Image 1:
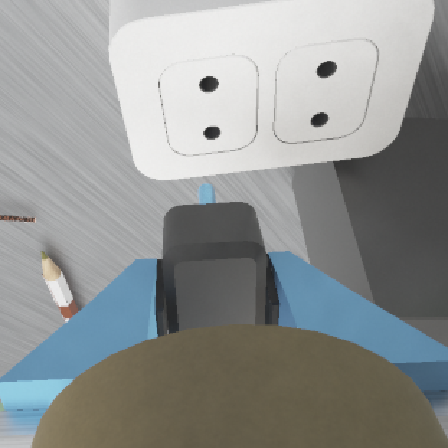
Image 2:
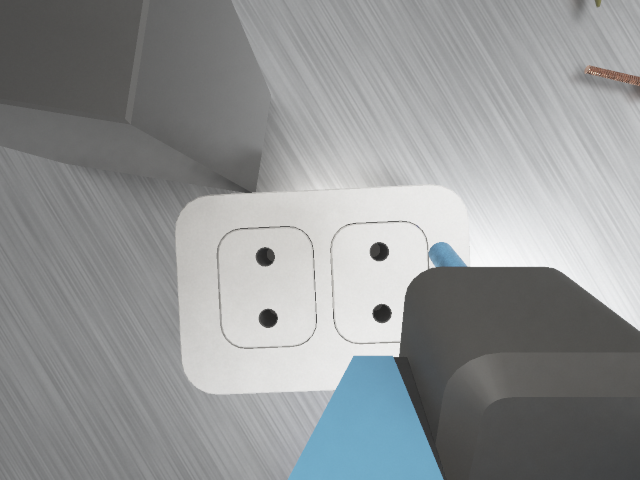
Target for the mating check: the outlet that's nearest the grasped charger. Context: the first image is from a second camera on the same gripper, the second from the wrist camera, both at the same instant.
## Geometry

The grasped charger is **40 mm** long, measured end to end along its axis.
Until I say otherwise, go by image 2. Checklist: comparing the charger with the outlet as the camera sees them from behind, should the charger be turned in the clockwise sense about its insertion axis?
No
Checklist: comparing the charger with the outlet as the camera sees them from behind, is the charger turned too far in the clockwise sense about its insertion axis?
Yes
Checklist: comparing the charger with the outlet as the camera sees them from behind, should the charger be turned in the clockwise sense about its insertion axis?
No
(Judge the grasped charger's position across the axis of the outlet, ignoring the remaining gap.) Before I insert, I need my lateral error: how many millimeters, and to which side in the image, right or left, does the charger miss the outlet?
4.7 mm, right
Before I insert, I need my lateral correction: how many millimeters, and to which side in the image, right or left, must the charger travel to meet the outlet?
4.7 mm, left
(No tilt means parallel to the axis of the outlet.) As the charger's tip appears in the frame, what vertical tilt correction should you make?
Tip tilted down
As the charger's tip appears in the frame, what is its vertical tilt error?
Tip tilted up
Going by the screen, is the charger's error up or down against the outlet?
The error is up on the screen.
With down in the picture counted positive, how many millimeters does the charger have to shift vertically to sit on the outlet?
2.4 mm
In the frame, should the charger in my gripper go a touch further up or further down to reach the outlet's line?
down
